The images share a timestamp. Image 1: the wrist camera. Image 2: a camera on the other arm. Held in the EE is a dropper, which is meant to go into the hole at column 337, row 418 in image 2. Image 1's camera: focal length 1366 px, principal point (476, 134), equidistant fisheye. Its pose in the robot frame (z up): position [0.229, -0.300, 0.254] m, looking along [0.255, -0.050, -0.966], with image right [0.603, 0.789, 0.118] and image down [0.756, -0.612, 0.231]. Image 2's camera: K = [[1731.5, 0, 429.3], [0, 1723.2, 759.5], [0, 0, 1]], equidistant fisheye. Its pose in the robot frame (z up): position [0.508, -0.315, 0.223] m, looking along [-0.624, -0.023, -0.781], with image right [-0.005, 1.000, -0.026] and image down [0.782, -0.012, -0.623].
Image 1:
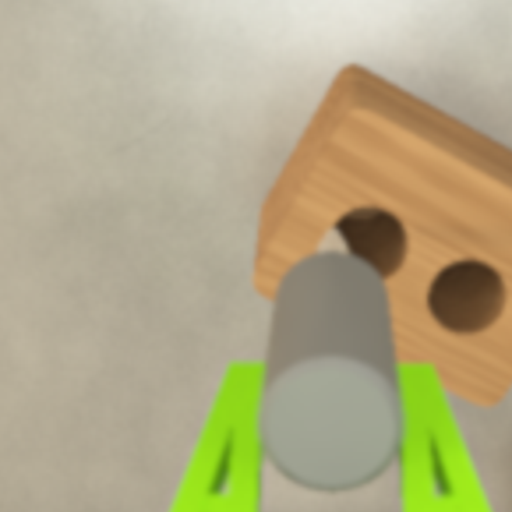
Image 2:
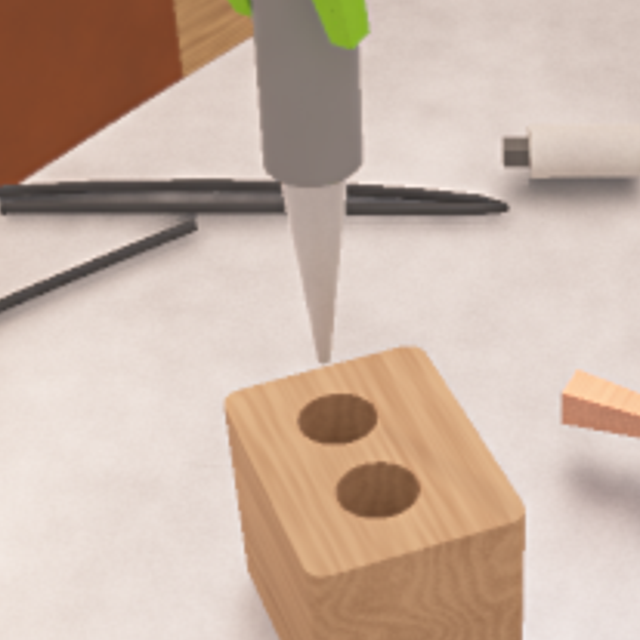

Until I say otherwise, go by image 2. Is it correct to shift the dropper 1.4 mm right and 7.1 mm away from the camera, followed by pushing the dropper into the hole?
Not yet. That move goes the wrong way. Tilt the dropper's back end 3° towards the camera, pivoting on its tip. Move the dropper 1.4 mm right and 7.1 mm towards the camera. Then guide it straight in.
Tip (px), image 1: (332, 234)
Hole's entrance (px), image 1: (368, 245)
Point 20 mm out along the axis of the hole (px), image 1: (373, 286)
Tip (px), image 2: (324, 360)
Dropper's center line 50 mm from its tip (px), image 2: (309, 90)
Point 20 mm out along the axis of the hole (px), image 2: (329, 322)
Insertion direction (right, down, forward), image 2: [0.03, 0.62, 0.78]
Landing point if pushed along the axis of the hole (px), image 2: (327, 392)
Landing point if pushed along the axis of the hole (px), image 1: (331, 221)
